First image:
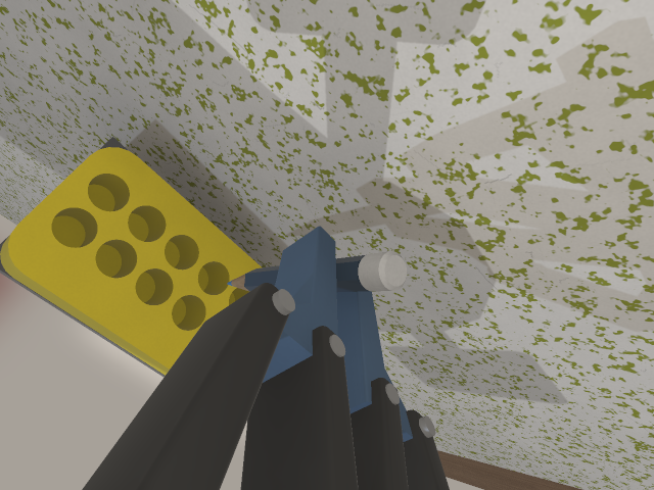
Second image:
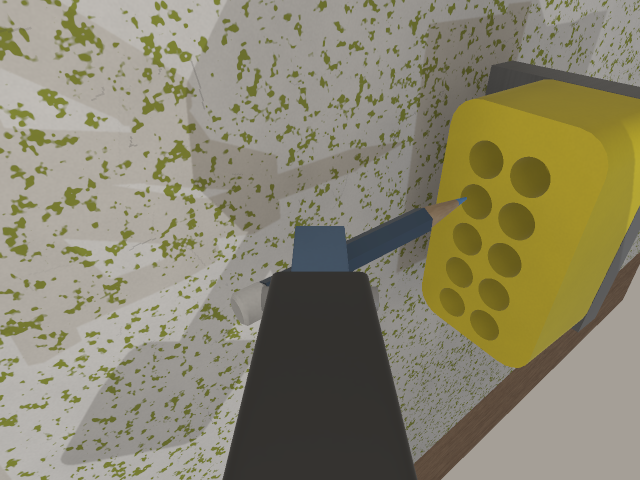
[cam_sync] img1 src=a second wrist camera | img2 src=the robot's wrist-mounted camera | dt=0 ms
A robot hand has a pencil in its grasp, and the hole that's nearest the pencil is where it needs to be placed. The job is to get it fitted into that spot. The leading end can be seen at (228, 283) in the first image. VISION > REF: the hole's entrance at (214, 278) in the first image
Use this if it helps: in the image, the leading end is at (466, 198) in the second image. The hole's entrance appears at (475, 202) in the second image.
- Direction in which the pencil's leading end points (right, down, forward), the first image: [-0.61, 0.10, 0.79]
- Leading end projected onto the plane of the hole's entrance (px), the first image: (221, 283)
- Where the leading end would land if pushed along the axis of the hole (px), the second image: (477, 193)
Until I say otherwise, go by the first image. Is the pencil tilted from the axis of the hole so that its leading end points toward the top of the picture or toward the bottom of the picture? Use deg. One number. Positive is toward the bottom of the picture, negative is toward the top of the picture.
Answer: +1.1
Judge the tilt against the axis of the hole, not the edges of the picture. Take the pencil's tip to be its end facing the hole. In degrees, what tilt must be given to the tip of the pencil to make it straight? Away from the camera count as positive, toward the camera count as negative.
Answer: -1.8°
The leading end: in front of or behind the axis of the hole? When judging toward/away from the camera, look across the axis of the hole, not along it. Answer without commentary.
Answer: Behind
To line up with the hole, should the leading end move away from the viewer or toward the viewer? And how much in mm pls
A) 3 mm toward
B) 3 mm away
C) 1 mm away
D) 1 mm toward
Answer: A
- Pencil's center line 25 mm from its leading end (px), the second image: (417, 222)
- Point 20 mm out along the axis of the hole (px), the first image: (237, 277)
